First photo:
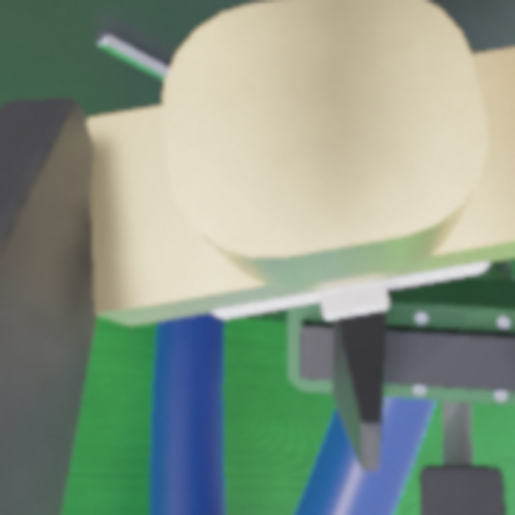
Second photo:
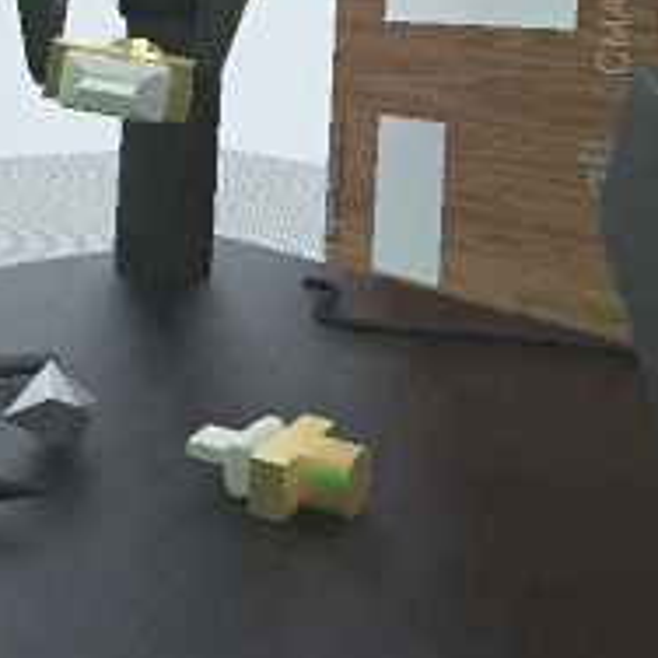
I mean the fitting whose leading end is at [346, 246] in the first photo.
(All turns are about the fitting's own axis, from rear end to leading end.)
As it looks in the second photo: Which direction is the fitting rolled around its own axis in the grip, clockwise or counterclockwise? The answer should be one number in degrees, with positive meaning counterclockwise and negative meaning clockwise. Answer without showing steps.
-7
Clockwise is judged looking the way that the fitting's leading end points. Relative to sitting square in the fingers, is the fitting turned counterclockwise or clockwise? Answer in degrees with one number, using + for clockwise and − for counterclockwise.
-7
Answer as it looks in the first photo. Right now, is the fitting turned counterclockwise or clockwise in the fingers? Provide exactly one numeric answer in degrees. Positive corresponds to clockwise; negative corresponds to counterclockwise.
-7
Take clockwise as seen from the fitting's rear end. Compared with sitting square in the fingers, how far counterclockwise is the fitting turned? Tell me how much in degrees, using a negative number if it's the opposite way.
7
